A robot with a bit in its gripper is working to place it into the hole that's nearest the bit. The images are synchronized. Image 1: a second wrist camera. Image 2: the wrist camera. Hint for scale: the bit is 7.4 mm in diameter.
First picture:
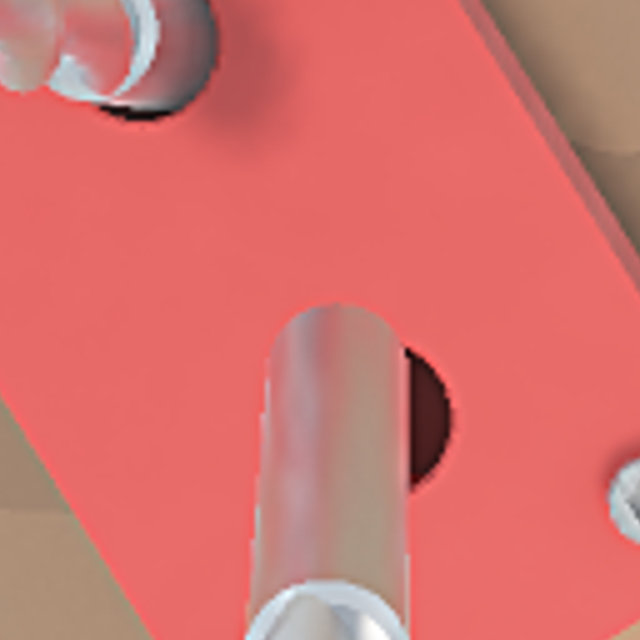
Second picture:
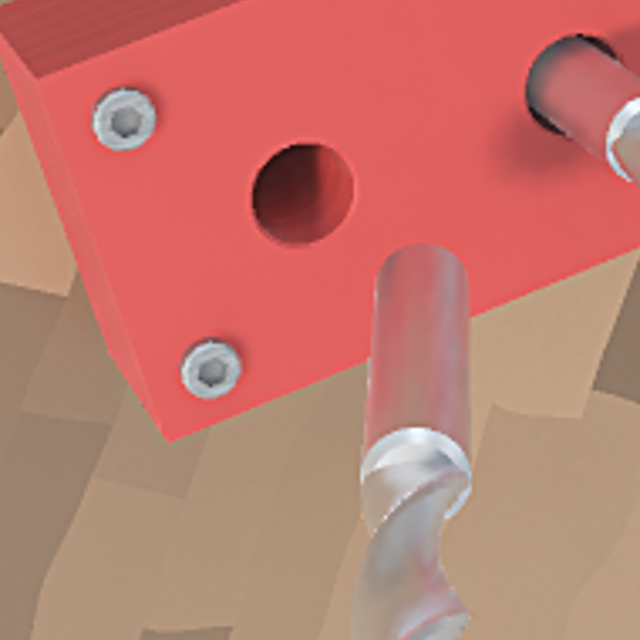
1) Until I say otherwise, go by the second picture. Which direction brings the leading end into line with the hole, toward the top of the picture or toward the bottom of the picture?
Up

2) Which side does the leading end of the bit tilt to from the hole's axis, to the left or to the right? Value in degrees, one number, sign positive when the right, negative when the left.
20
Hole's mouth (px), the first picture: (373, 418)
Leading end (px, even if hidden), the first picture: (337, 364)
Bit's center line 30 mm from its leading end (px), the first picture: (328, 606)
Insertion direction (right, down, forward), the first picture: [0.12, -0.10, 0.99]
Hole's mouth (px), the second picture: (304, 195)
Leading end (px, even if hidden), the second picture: (422, 283)
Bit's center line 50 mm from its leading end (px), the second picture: (412, 582)
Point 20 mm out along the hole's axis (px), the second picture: (381, 275)
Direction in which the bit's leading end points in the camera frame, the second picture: [0.01, -0.42, 0.91]
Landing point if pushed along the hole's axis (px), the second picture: (346, 206)
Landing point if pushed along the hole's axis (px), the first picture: (379, 350)

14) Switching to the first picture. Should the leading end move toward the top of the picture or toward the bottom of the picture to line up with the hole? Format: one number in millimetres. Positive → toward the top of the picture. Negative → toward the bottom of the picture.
-3.9
